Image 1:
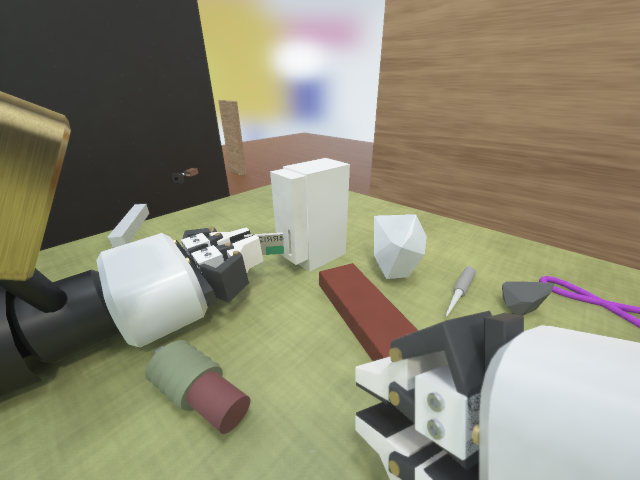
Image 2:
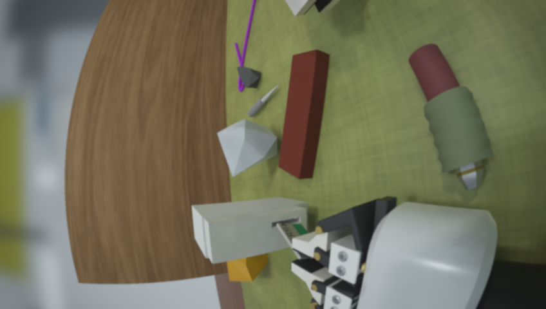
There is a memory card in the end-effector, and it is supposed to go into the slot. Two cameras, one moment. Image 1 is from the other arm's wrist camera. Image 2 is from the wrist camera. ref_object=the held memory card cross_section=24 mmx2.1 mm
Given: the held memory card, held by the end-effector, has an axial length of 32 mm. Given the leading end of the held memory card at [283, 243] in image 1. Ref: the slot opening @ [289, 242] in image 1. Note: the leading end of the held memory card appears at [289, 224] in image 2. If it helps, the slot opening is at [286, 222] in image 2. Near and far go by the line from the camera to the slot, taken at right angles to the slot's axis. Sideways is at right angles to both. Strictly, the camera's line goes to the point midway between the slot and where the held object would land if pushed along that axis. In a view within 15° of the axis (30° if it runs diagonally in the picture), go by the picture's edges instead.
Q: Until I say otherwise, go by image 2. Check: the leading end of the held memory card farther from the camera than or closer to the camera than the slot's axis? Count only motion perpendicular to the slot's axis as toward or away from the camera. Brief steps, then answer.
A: Image 2: leading end at [289, 224], slot at [286, 222]
Image 1: leading end at [283, 243], slot at [289, 242]
Let g be the gap along the axis, d the offset away from image 2's camera, and s the offset downward in image 2
s ≈ 0.8 mm
In image 2 it looks 2.2 mm out along the axis: 0.59 g + 0.81 d = 2.2
In image 1 it looks 4.8 mm out along the axis: 0.87 g + 0.43 d + 0.25 s = 4.8
Solving: g = 6.2 mm, d = -1.8 mm
Answer: closer

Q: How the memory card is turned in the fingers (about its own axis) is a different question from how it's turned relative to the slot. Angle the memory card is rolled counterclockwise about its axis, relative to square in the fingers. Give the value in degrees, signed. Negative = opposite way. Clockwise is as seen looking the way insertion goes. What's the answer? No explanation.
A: -16

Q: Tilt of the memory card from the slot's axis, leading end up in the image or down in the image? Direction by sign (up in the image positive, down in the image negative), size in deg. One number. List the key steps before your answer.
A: Leading end at [289, 224]
10 mm back along its center line: [296, 233]
If it were straight, that would be at [297, 227]
The difference has a component of 6.7 px down in the image
At about 1.41 px/mm, that's 6.7 / 1.41 = 4.8 mm
Its rear end leans asin(4.8 / 10) = 29° that way, so its leading end points up in the image
Answer: +29

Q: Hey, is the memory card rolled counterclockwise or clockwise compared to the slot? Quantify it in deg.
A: clockwise, 16°
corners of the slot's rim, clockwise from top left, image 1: [287, 229], [289, 230], [291, 255], [289, 254]
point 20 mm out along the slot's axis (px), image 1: [270, 250]
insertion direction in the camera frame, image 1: [0.73, -0.33, 0.59]
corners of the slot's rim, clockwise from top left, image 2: [272, 223], [300, 217], [300, 221], [272, 227]
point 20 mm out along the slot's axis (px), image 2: [302, 227]
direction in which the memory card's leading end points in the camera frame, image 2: [-0.43, -0.46, 0.77]
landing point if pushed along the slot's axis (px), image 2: [284, 222]
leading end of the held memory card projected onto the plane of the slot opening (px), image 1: [289, 241]
